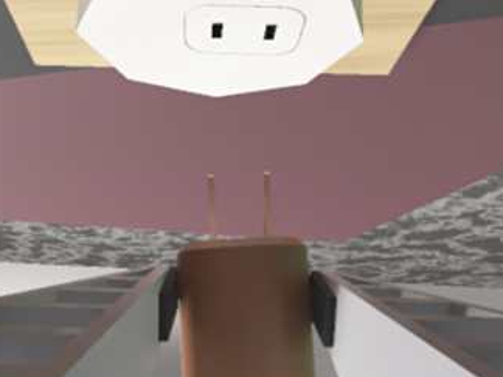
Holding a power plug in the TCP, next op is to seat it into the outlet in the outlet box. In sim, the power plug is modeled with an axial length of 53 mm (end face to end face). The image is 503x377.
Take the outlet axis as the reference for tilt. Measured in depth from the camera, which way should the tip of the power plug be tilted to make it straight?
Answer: Away from the camera
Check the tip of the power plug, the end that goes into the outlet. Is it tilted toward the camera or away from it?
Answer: Toward the camera
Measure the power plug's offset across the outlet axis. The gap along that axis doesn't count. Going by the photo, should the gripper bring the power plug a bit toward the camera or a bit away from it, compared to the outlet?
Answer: A bit toward the camera, 2.2 mm.
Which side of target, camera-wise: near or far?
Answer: Far.
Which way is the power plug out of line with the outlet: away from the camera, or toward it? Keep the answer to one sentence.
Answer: It is out of line away from the camera.
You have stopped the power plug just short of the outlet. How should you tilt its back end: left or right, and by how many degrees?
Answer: Left, 3.2°
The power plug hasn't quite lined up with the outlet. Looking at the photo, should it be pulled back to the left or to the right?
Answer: It should be pulled back to the right.
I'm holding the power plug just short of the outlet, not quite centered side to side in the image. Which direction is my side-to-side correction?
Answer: Rightward.
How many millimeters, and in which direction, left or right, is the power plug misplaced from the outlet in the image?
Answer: 1.2 mm, left
